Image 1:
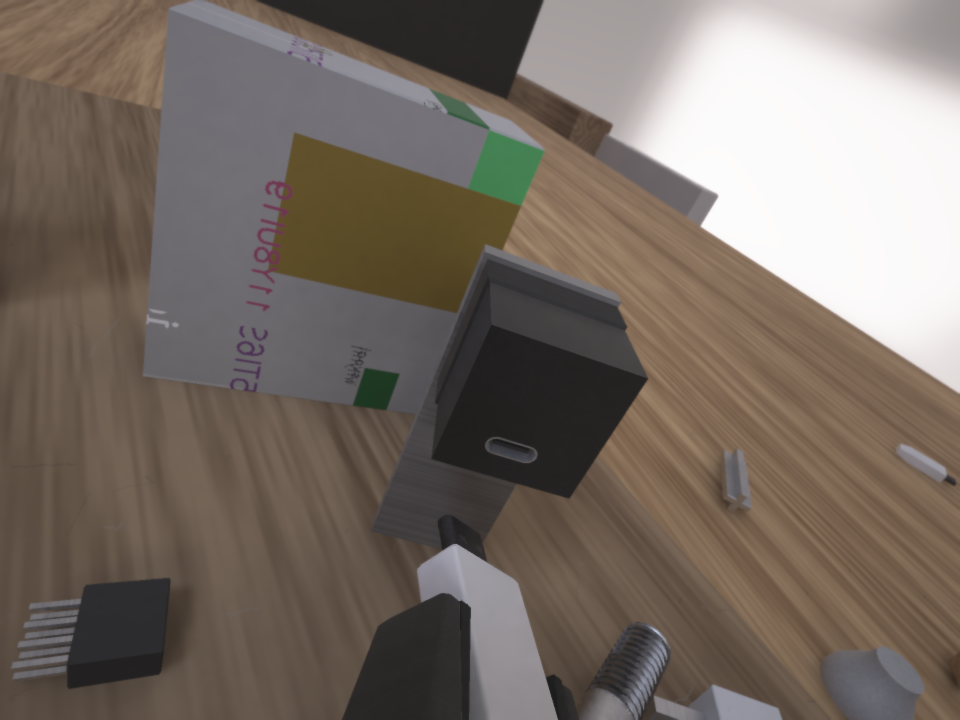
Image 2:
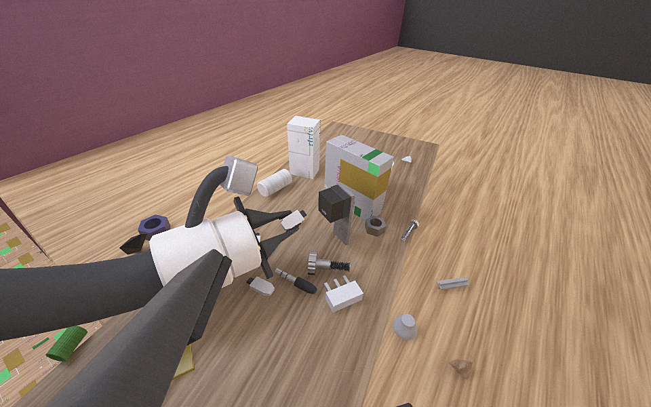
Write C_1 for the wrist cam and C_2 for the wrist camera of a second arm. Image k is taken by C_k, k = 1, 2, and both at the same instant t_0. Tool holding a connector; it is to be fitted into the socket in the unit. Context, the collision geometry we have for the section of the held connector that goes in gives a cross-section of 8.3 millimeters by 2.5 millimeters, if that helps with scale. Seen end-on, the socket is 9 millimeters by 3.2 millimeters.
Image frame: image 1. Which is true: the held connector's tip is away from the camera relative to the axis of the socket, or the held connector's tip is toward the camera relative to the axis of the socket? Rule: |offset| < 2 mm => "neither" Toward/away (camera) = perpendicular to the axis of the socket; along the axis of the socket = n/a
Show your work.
Image 1: tip at [459, 528], socket at [511, 450]
Image 2: tip at [304, 212], socket at [323, 211]
Let g be the gap along the axis, d the offset away from image 1's camera, and s the offset to the right in image 1
s ≈ -8.3 mm
In image 1 it looks 10.1 mm out along the axis: 0.66 g + 0.75 d + 0.05 s = 10.1
In image 2 it looks -7.5 mm across the axis (down is positive): 0.91 d + 0.41 s = -7.5
Solving: g = 21.0 mm, d = -4.5 mm
Answer: toward
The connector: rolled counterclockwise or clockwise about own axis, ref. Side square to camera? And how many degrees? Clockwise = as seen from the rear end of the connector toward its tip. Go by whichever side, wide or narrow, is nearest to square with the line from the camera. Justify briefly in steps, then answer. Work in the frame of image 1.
Across its tip, its midline runs from [452, 532] to [466, 523]
Square to the camera, that would run from [450, 530] to [468, 525]
So it's rolled about 30° counterclockwise
Answer: counterclockwise, 30°
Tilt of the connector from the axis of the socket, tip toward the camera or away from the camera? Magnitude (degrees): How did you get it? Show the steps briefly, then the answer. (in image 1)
If it were straight, the connector would be seen about 49° from end-on
It's seen about 54° from end-on
Its rear end leans 54 - 49 = 5° away from the camera, so its tip points toward the camera
Answer: toward, 5°
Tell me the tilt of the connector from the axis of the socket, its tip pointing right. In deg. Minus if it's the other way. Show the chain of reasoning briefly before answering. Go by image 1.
Tip at [459, 528]
20 mm back along its center line: [492, 680]
If it were straight, that would be at [453, 677]
The difference has a component of 38.9 px right
At about 9.32 px/mm, that's 38.9 / 9.32 = 4.2 mm
Its rear end leans asin(4.2 / 20) = 12° that way, so its tip points left
Answer: -12
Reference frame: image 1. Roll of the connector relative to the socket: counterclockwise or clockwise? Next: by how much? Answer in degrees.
clockwise, 32°
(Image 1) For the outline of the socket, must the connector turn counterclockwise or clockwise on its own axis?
counterclockwise
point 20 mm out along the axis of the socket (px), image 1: [518, 542]
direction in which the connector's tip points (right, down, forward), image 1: [-0.21, -0.58, 0.79]
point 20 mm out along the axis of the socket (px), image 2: [309, 217]
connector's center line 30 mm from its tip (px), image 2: [285, 225]
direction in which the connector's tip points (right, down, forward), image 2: [0.69, -0.45, 0.56]
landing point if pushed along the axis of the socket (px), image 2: [319, 206]
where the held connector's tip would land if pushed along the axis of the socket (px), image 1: [463, 431]
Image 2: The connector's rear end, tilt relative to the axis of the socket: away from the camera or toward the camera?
toward
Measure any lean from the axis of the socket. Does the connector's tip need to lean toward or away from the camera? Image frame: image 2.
It needs to lean toward the camera.
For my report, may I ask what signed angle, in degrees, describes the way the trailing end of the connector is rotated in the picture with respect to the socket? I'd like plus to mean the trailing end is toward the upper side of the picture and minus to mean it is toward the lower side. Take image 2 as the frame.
-10°
